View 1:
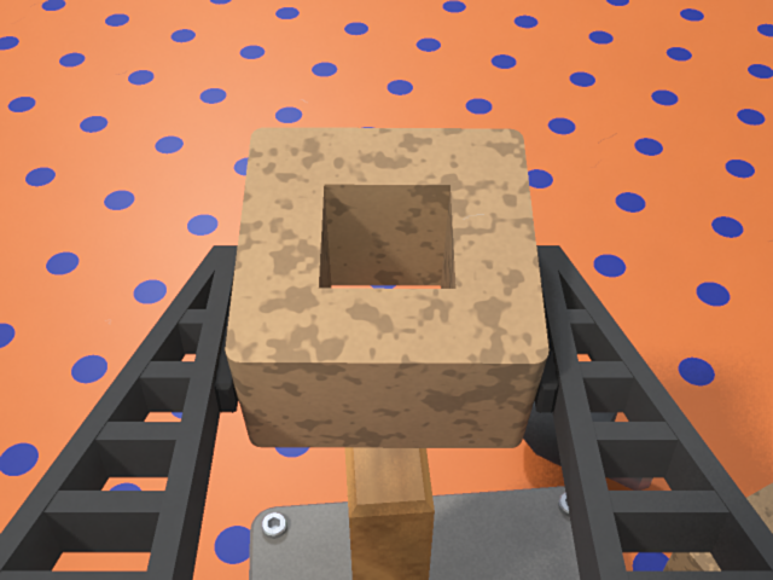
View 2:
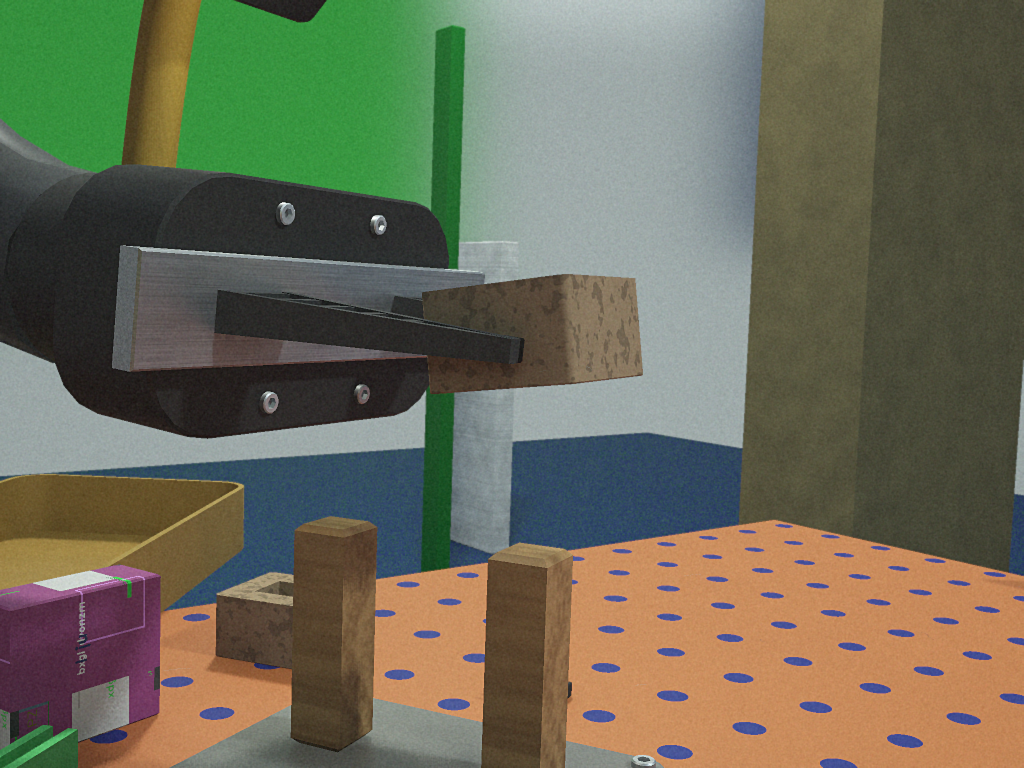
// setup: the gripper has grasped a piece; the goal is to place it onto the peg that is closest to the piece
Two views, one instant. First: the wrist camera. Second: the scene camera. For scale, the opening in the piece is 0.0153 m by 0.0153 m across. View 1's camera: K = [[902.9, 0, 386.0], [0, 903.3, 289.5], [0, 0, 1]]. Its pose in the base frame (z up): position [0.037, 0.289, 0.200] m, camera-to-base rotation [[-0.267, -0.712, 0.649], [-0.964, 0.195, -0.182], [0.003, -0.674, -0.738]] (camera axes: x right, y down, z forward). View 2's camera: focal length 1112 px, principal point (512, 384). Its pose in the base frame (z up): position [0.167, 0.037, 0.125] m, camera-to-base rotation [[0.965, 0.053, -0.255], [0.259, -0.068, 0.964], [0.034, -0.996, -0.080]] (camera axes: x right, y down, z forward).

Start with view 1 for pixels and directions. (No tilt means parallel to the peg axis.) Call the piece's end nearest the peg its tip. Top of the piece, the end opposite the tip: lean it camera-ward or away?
Away

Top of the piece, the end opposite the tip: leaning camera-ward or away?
Camera-ward

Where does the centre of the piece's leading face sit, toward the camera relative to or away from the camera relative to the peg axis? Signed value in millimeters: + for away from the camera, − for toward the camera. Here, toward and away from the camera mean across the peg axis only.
0

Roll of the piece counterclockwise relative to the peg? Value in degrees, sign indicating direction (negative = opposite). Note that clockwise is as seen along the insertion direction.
-5

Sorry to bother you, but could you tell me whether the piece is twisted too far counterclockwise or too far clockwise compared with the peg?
Clockwise
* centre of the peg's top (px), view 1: (388, 472)
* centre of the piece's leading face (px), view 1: (385, 331)
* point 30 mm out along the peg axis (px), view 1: (389, 360)
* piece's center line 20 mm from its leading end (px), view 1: (387, 241)
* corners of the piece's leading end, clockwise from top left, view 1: (268, 231), (503, 232), (523, 449), (247, 448)
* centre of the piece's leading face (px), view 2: (539, 384)
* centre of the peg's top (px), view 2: (531, 550)
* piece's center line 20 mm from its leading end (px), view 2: (531, 291)
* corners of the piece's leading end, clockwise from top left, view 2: (427, 394), (511, 385), (645, 375), (573, 384)
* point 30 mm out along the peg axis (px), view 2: (536, 412)
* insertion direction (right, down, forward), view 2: [-0.03, 1.00, 0.08]
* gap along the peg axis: 36 mm
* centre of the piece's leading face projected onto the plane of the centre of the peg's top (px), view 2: (533, 550)
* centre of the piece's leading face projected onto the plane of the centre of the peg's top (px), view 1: (385, 471)

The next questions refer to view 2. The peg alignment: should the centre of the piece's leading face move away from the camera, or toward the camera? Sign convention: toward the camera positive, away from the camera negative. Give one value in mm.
0

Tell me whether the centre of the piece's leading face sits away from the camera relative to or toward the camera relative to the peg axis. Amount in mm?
0 mm
